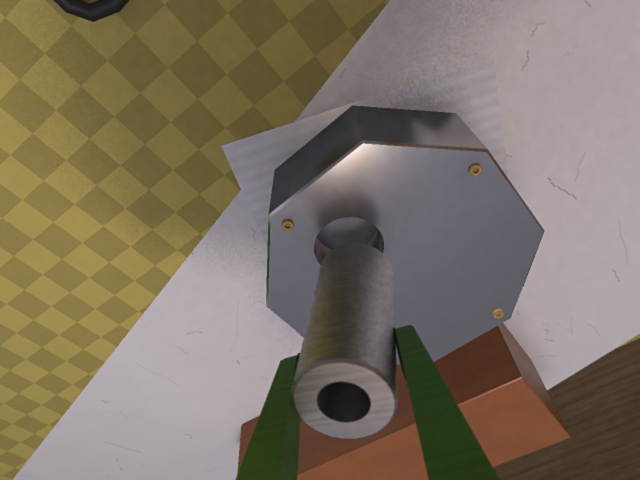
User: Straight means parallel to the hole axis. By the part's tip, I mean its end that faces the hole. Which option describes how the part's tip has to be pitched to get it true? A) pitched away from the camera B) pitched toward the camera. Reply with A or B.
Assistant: B
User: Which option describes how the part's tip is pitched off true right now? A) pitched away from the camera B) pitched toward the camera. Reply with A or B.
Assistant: A
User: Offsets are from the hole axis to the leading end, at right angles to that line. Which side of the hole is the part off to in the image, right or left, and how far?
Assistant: Right, 1 mm
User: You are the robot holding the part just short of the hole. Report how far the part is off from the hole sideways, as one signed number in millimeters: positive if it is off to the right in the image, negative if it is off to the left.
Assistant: +1 mm
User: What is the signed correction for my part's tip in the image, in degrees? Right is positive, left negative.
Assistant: -7°
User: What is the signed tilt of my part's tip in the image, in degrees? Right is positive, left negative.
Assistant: 7°
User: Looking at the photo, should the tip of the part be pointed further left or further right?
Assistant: It should be pointed further left.
